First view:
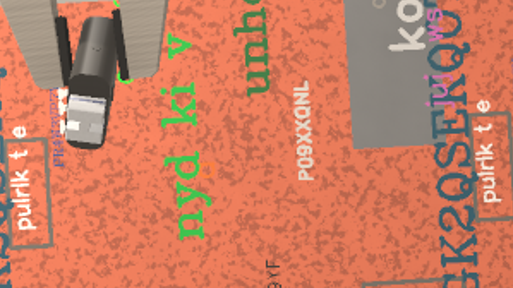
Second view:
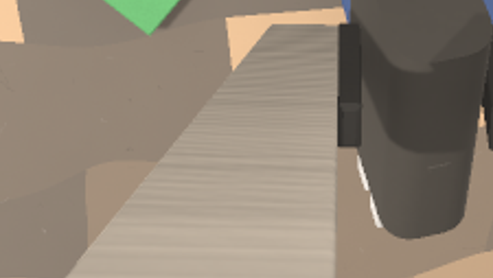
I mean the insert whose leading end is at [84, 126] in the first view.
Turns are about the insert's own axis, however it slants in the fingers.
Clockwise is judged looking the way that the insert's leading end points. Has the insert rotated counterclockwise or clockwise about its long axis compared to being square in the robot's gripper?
Counterclockwise

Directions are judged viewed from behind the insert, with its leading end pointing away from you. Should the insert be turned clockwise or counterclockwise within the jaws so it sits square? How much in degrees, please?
Clockwise, 16°

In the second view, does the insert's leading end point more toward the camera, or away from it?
Away
